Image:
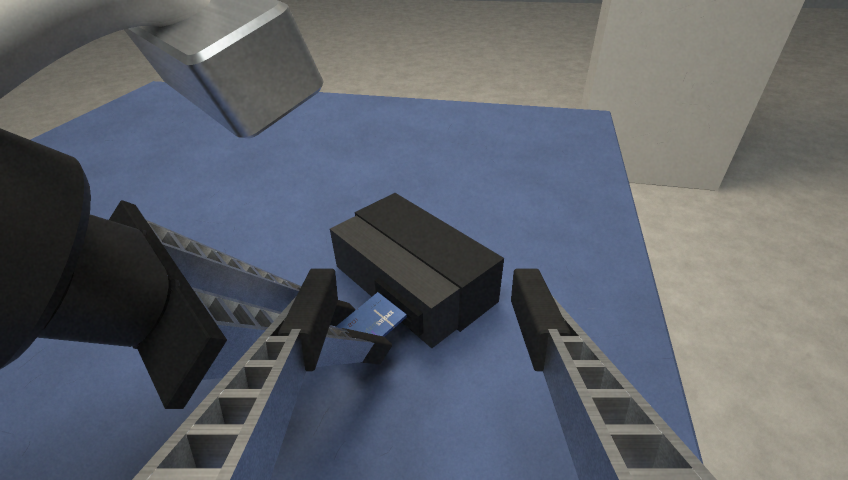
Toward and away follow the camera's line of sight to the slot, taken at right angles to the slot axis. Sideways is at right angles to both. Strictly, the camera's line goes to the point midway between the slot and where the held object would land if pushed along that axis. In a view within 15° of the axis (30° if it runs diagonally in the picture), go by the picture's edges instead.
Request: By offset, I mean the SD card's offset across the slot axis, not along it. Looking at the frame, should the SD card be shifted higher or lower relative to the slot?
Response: Lower
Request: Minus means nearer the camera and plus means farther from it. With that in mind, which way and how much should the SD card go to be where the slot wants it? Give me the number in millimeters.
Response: +3.6 mm
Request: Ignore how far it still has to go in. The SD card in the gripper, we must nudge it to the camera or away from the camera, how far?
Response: Away from the camera, 3.6 mm.
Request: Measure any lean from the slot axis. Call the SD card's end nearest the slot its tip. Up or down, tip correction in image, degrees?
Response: Down 7°
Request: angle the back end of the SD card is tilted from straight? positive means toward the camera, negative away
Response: -6°
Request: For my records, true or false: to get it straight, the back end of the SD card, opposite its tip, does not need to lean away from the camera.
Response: True
